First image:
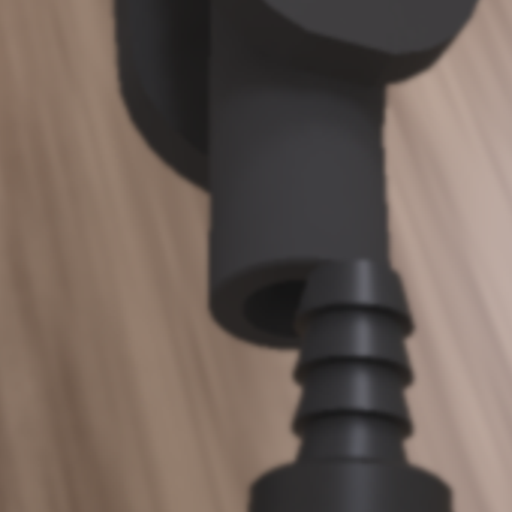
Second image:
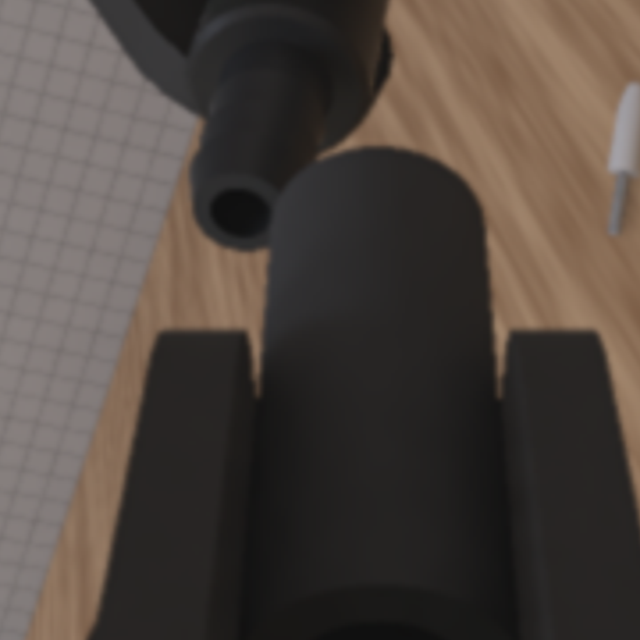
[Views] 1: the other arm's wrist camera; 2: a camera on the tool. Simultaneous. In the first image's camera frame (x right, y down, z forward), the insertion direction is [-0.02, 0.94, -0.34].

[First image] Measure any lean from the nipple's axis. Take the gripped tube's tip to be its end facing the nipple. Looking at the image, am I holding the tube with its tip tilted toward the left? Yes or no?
No
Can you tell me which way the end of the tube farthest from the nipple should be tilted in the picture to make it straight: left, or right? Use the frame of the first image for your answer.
Right
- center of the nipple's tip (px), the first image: (355, 280)
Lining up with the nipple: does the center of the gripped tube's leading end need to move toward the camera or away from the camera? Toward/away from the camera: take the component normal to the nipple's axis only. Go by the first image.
toward
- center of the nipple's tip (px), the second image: (240, 213)
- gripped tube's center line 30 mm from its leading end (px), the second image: (378, 599)
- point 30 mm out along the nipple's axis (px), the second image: (138, 568)
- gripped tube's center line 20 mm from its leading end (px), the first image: (295, 90)
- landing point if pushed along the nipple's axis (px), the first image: (300, 326)
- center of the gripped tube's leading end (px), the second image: (378, 231)
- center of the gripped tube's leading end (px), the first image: (300, 309)
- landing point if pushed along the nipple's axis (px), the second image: (380, 218)
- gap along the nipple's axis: 1.4 mm
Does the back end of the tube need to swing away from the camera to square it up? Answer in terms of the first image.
No
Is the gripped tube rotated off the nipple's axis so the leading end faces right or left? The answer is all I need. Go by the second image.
left
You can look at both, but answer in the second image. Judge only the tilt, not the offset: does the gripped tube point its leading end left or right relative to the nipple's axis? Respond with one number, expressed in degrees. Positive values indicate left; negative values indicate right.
6
